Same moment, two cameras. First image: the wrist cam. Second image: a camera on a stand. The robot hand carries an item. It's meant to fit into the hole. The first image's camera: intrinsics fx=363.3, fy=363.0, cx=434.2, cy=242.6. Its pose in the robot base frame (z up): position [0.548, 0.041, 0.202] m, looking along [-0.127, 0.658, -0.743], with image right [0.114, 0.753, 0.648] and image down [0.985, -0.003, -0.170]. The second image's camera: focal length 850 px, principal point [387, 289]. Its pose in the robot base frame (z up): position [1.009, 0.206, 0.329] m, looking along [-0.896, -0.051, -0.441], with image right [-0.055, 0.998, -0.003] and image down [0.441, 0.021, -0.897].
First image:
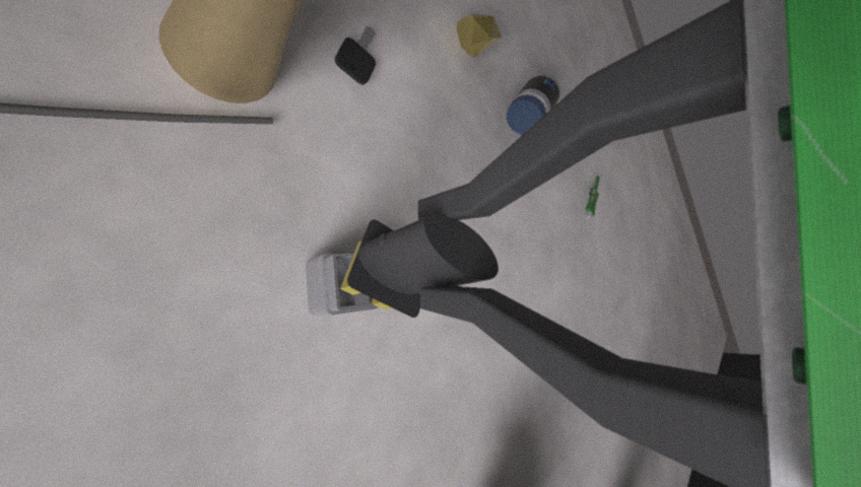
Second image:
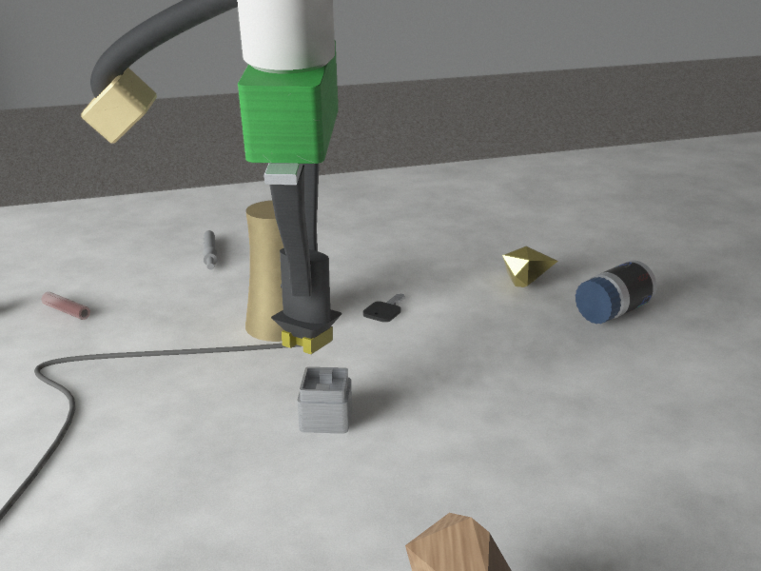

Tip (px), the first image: [370, 276]
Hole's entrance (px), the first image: [360, 280]
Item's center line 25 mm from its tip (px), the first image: [401, 266]
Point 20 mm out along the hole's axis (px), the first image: [380, 276]
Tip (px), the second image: [307, 343]
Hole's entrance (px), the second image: [324, 378]
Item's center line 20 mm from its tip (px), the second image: [306, 315]
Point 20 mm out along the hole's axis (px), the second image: [323, 352]
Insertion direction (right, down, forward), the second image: [0.00, 0.90, 0.44]
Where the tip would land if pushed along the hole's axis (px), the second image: [309, 378]
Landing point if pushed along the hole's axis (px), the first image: [343, 281]
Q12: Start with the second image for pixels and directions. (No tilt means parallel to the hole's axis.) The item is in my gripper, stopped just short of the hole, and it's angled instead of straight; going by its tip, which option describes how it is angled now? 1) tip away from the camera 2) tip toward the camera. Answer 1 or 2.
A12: 2
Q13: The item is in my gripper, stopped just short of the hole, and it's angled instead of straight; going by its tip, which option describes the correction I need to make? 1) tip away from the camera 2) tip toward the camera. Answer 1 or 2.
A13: 1
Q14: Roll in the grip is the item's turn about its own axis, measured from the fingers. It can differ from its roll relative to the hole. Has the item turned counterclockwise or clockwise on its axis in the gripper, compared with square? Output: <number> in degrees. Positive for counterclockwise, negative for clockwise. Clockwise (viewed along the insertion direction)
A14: -29
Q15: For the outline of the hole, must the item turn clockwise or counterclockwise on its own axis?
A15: Counterclockwise
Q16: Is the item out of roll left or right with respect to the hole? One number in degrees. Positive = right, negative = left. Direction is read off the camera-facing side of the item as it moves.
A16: -29
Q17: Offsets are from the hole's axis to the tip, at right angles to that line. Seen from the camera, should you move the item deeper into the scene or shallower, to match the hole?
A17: Shallower
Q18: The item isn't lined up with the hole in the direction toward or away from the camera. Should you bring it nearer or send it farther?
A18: Nearer
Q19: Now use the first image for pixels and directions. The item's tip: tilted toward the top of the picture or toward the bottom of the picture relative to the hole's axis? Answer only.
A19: Down
